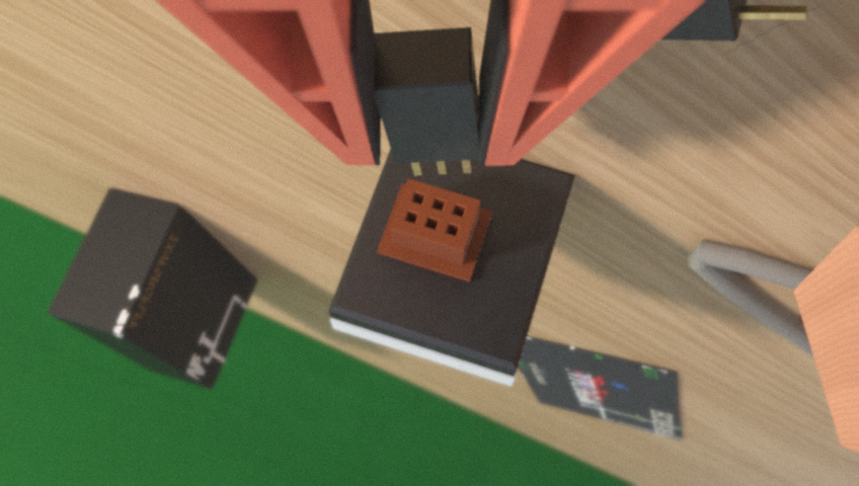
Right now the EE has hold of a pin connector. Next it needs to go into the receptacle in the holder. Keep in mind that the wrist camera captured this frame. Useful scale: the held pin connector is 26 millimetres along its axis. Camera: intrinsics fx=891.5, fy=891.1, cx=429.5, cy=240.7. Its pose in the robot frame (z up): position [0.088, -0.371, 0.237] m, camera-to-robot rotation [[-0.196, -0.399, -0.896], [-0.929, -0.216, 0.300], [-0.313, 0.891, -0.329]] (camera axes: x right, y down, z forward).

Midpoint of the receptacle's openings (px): (435, 213)
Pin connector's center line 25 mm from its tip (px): (422, 60)
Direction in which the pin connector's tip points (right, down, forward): [0.11, 0.38, 0.92]
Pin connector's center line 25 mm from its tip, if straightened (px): (445, 67)
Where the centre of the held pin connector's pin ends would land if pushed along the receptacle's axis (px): (441, 212)

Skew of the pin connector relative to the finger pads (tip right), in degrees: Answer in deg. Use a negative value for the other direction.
6.0

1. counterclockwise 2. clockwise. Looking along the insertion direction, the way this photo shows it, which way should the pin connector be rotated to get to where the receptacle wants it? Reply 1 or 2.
2

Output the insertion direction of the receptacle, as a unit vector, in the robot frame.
[-0.98, 0.21, 0.00]

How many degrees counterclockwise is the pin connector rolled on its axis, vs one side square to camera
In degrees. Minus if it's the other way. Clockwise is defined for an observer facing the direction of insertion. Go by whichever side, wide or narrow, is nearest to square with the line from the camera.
-9.8

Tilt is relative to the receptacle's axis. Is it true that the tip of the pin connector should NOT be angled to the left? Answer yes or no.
no

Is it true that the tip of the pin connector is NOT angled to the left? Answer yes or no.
yes

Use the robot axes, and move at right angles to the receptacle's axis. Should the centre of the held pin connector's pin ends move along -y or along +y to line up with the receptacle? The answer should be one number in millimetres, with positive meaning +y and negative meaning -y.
0.8

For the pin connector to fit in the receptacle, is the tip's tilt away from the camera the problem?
No

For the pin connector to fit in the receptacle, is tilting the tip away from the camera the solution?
Yes

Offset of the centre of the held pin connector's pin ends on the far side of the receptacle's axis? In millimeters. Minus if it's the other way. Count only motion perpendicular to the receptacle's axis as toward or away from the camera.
0.2
